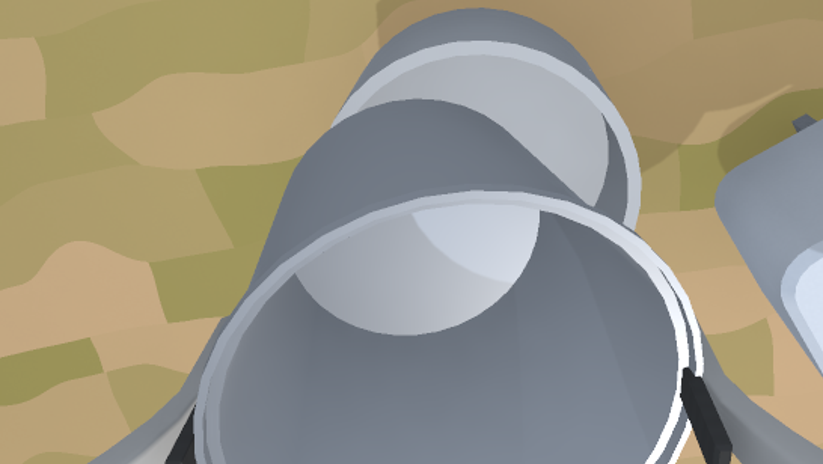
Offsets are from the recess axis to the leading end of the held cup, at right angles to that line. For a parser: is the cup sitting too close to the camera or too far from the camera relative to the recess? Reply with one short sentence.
It is too far from the camera.

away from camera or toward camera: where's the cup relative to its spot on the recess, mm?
away from camera, 3.6 mm

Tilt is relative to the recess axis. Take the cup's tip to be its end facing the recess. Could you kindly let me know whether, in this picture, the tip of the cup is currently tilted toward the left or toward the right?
The tip is tilted toward the left.

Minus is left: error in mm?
-12.4 mm

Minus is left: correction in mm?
12.4 mm

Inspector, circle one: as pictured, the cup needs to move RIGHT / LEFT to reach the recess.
Right

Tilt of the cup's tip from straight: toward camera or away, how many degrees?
Away, 2°

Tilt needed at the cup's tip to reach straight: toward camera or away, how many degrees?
Toward, 2°

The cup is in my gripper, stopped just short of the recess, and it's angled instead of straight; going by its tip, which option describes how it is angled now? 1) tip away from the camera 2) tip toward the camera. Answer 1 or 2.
1
